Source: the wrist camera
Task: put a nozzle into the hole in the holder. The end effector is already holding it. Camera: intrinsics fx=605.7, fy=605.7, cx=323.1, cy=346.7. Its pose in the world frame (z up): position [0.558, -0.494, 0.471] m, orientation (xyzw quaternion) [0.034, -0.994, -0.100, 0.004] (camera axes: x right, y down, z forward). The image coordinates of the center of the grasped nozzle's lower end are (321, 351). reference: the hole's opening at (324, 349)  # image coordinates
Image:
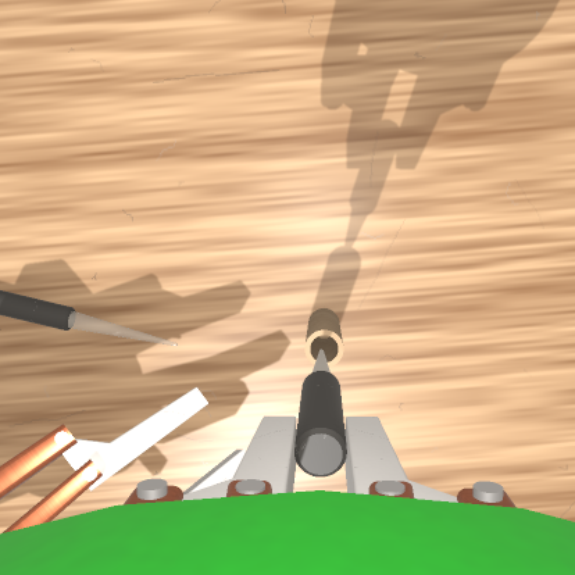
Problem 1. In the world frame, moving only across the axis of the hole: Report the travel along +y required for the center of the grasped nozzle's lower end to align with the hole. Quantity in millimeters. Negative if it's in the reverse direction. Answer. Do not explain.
-1
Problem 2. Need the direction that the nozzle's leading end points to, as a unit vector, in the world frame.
[0.00, -0.01, -1.00]
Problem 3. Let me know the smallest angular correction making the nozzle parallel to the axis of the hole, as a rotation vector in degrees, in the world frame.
[1, 0, 0]
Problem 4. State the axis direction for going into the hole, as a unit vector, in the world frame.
[0.00, 0.00, -1.00]
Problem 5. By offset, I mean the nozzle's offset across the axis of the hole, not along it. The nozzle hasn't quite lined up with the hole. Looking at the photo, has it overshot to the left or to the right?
It has overshot to the left.
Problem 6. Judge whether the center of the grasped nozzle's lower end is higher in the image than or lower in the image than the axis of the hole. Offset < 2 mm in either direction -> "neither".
neither
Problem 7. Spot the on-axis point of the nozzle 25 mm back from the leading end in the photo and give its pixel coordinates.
(321, 367)
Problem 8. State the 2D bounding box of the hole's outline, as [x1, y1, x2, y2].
[310, 335, 338, 362]
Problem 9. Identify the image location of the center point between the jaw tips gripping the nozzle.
(320, 441)
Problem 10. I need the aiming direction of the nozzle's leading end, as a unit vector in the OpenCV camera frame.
[0.00, -0.21, 0.98]
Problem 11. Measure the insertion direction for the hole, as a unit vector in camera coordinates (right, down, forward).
[0.00, -0.20, 0.98]
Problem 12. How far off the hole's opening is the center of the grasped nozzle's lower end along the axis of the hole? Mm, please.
Hard to tell when looking along the axis: probably 0 to 20 mm. A look from the side would settle it.
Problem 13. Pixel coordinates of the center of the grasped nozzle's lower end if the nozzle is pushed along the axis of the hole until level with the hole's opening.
(321, 350)
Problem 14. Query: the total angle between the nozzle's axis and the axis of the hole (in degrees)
1
